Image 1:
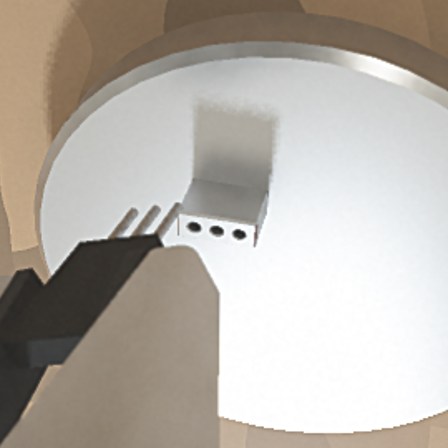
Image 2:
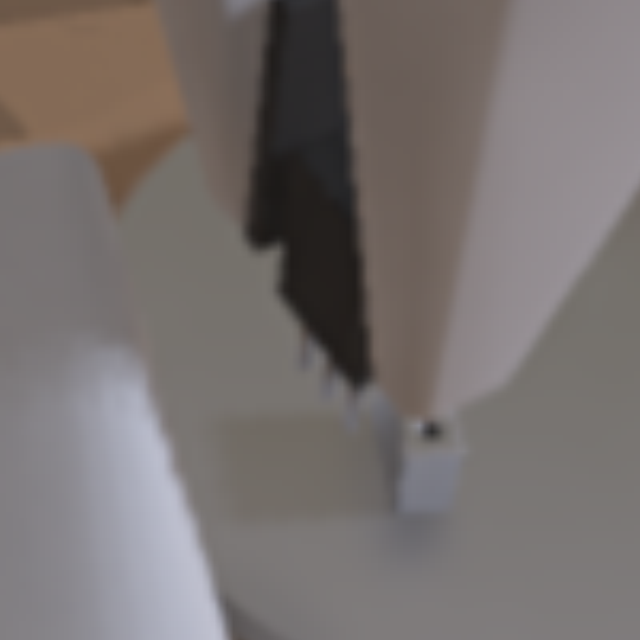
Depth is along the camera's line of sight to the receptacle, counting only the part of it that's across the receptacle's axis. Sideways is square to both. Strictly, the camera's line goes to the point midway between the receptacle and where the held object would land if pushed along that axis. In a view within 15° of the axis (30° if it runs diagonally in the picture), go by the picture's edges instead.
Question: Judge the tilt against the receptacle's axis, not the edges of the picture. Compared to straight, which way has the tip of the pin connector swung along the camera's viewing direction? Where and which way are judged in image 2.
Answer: Away from the camera
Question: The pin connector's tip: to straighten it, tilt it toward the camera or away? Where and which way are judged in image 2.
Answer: Toward, by 7°.
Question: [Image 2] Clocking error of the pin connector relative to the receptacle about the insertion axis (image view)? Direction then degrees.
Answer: CCW 25 deg
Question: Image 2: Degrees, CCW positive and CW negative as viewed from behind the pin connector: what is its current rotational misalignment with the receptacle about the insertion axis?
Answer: 25°
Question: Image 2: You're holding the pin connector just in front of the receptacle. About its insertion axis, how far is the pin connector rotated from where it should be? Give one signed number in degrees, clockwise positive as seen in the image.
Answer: -25°
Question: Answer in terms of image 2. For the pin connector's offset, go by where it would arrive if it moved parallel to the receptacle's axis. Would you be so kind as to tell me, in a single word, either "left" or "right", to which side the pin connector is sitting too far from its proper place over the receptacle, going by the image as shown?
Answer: left
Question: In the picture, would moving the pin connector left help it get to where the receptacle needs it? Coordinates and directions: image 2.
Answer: No
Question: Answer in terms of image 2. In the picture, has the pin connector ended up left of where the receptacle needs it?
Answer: Yes
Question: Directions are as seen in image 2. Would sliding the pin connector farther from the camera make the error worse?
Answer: No
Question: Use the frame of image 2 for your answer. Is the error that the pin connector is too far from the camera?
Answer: No
